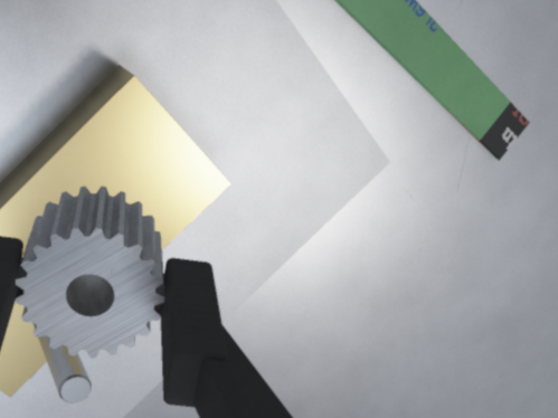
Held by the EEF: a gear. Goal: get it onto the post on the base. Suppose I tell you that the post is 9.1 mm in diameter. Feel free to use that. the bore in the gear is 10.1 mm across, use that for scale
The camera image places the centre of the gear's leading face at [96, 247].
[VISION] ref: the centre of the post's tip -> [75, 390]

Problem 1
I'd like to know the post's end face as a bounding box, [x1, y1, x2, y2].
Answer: [61, 377, 90, 402]
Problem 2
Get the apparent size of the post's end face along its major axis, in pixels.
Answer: 30 px
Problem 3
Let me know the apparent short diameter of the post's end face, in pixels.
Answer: 24 px
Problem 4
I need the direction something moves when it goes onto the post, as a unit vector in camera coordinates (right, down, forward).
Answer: [-0.32, -0.42, 0.85]
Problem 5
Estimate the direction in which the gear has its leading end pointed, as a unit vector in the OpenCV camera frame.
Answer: [-0.03, -0.47, 0.88]
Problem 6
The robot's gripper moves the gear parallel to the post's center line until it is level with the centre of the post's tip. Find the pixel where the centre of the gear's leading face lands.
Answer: [85, 230]
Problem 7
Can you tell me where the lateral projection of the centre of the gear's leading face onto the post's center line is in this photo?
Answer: [84, 412]
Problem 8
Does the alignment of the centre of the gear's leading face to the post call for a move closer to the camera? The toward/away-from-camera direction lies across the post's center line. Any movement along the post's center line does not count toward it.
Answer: No
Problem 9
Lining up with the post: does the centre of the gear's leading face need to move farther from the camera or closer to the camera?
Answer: Farther
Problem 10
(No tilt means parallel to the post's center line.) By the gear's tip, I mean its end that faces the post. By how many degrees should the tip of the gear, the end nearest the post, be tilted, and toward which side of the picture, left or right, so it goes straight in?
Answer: 17° to the left
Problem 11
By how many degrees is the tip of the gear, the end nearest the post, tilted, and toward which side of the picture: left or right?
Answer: 17° to the right
